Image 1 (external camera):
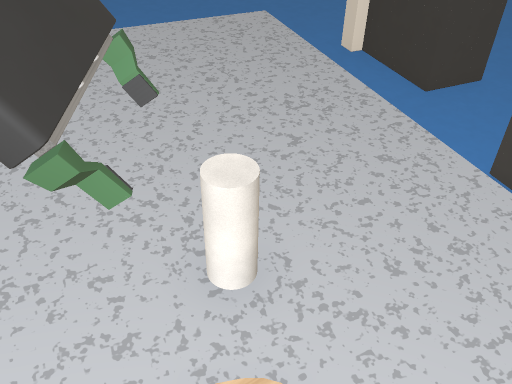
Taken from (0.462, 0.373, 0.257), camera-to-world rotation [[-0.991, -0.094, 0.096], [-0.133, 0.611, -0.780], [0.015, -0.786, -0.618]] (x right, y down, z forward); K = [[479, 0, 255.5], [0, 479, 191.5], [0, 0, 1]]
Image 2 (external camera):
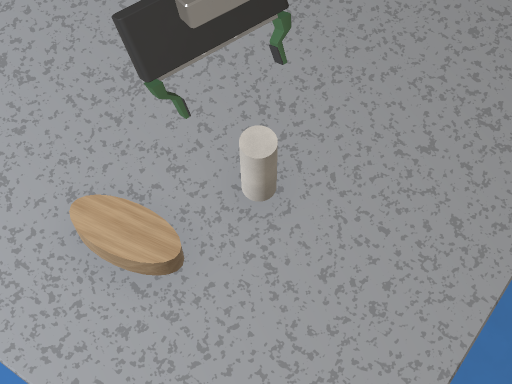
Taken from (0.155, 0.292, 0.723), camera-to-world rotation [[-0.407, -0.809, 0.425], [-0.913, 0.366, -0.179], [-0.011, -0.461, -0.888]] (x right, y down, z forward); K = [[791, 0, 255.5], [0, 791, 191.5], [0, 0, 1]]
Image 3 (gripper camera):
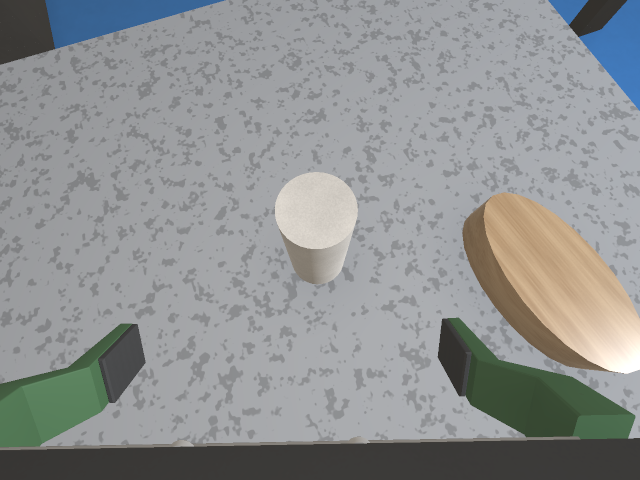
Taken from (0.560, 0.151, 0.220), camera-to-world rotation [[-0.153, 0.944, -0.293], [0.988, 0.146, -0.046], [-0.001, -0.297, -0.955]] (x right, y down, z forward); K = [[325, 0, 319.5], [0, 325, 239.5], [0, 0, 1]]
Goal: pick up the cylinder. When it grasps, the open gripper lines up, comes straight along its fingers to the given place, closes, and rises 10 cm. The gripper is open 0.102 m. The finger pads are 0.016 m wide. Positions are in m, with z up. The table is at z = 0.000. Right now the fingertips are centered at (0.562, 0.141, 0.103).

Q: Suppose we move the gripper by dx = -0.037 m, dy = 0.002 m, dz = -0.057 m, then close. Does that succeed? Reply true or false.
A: false

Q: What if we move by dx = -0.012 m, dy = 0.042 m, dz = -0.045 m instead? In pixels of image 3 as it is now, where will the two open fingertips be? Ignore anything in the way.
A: (283, 331) and (495, 327)

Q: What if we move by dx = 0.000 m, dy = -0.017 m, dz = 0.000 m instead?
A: (96, 335) and (391, 330)
